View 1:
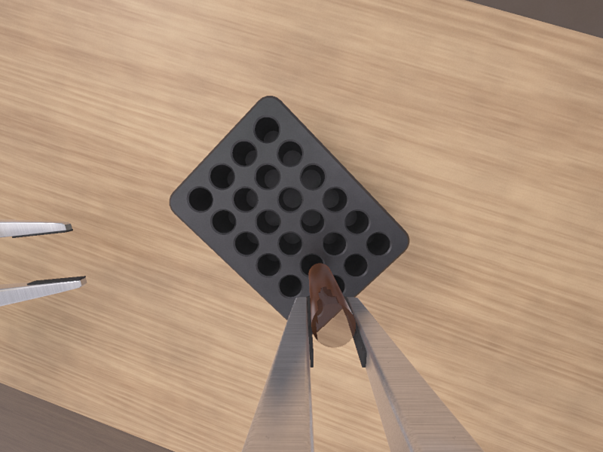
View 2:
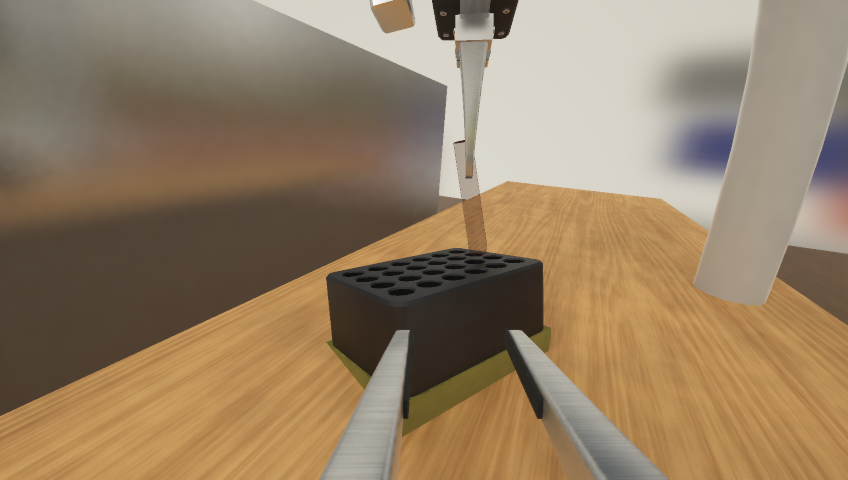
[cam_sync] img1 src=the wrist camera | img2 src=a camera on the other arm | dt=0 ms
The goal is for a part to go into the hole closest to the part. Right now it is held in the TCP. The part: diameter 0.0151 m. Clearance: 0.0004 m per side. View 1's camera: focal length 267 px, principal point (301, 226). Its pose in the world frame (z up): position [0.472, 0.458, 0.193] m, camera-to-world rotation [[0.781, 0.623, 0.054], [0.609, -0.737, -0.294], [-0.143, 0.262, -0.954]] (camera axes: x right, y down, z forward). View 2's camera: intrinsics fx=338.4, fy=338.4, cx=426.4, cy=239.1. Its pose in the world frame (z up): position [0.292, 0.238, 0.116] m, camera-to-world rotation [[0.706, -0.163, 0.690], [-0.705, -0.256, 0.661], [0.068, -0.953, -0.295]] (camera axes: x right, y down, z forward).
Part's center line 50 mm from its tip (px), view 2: (470, 195)
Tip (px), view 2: (479, 256)
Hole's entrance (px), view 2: (474, 261)
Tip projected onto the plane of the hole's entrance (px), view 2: (479, 260)
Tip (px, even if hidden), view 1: (319, 272)
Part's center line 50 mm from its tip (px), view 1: (324, 292)
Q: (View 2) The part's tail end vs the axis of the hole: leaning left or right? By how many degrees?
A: Left, 6°
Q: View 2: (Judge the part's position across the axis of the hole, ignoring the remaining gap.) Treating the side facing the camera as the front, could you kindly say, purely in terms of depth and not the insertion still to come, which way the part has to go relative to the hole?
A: Toward the front
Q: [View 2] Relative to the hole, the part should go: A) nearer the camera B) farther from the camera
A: A
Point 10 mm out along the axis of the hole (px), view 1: (312, 270)
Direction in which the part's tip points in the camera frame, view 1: [0.02, -0.02, 1.00]
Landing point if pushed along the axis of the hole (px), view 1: (319, 271)
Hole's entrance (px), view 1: (312, 265)
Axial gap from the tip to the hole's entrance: 3.4 mm
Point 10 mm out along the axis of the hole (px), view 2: (474, 249)
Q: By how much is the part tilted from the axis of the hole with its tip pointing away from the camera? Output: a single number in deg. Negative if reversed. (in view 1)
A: 6
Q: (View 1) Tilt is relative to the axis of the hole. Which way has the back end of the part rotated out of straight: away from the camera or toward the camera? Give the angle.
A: Toward the camera, 6°
